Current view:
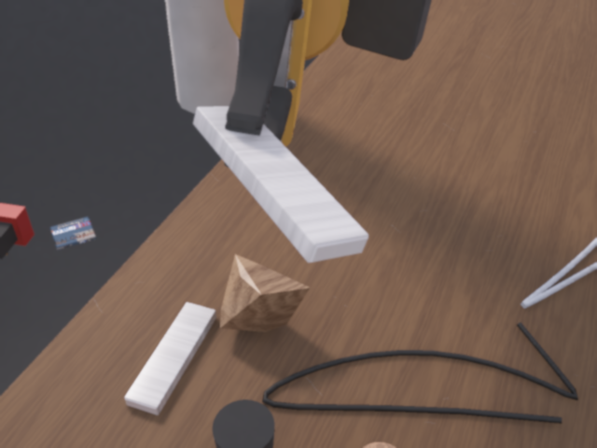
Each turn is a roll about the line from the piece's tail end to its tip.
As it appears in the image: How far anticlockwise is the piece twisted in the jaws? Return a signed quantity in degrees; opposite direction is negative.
-12

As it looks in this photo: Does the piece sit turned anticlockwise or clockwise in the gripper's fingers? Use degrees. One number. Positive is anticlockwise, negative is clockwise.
-12

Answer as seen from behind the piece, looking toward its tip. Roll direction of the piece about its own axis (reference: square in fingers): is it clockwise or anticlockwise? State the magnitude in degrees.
Anticlockwise, 12°
